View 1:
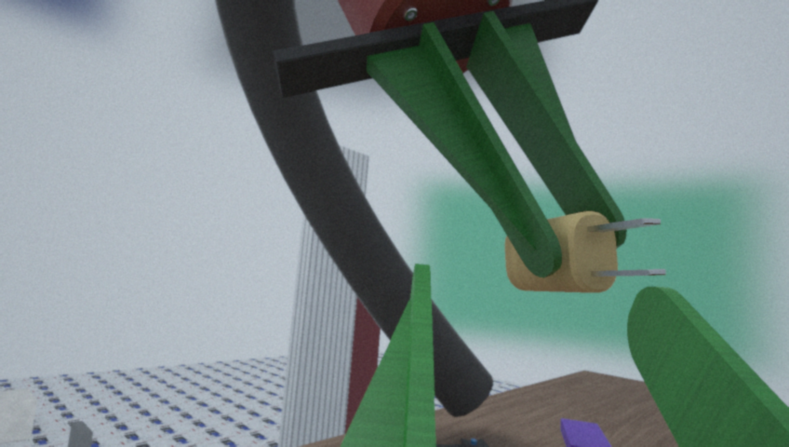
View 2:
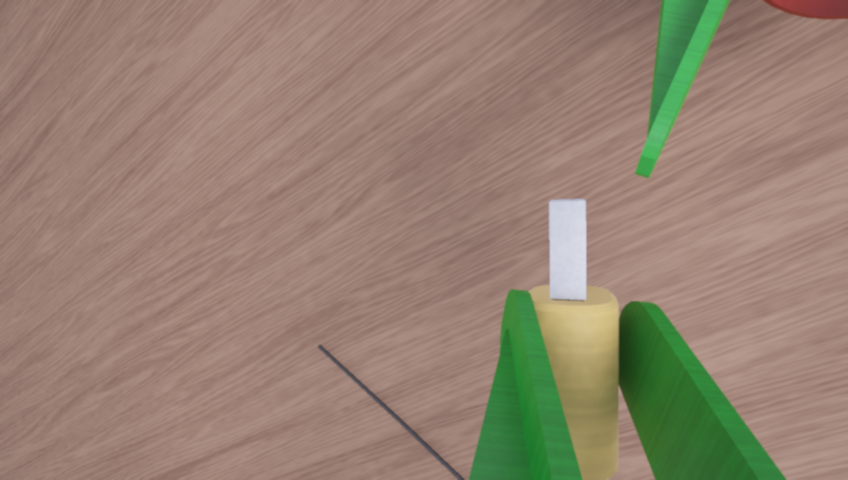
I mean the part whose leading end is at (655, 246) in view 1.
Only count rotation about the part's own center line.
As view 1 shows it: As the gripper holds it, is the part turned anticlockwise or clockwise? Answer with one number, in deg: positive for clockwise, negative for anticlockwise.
+17.2
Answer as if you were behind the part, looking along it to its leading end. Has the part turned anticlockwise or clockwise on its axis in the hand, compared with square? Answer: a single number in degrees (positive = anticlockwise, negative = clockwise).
+17.2
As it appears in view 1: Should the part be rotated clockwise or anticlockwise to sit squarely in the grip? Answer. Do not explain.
Anticlockwise
